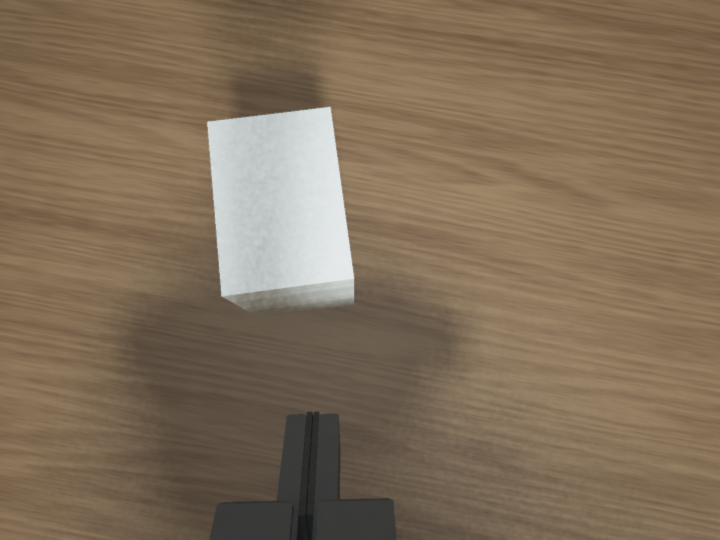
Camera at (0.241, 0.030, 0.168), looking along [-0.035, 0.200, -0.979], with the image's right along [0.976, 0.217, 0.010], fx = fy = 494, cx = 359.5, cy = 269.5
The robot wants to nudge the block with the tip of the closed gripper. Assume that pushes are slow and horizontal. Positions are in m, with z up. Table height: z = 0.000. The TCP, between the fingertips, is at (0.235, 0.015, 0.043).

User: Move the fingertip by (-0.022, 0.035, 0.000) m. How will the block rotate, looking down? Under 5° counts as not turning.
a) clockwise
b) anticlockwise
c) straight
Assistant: a

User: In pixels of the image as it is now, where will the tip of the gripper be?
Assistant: (265, 270)

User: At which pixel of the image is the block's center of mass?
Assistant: (290, 225)
